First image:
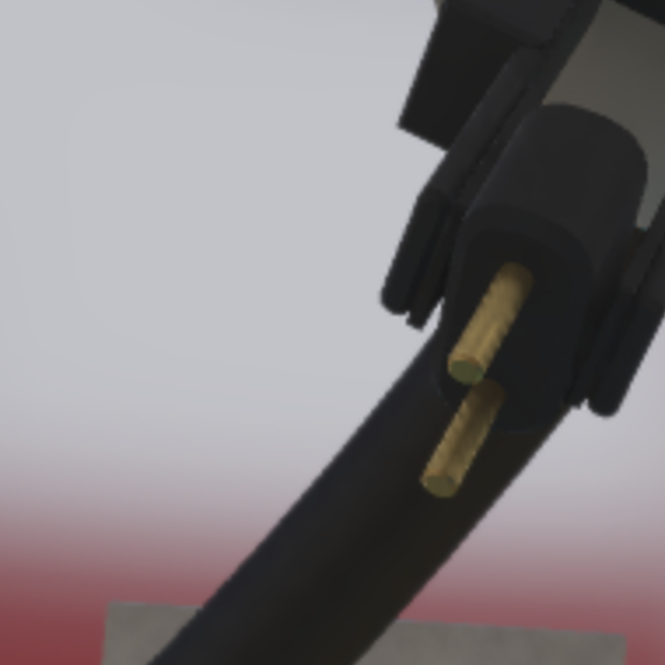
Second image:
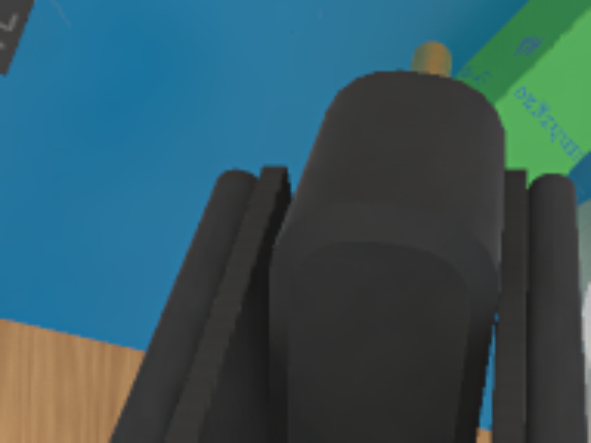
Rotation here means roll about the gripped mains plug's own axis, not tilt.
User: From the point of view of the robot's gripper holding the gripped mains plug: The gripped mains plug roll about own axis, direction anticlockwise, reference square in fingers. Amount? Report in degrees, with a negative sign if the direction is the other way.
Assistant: -7
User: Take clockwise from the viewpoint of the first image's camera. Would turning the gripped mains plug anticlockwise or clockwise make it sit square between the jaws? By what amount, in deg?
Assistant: clockwise, 7°
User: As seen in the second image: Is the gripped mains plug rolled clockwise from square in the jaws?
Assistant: yes
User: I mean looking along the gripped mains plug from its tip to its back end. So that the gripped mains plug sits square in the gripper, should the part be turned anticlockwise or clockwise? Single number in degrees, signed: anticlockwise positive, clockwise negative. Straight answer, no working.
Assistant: -7
